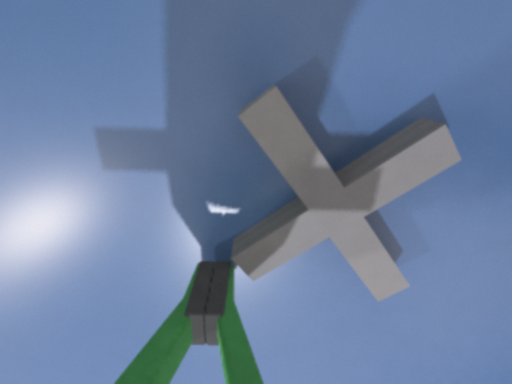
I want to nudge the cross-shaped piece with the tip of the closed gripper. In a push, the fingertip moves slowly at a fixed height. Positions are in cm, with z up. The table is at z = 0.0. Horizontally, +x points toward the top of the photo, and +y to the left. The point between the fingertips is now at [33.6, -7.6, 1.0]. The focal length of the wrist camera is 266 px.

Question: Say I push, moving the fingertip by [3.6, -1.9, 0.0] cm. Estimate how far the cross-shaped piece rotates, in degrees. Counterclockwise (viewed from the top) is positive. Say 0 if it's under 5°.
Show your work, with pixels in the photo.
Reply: The push goes from [216, 274] to [246, 224].
In the photo, it goes mostly up.
The center of mass is at [331, 204].
The push's line passes left of the center of mass.
Pushing up, left of the center of mass, turns it clockwise.
Answer: -16

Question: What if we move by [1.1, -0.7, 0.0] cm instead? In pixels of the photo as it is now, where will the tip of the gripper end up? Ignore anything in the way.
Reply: [227, 260]

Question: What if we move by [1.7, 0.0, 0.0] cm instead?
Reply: [214, 252]
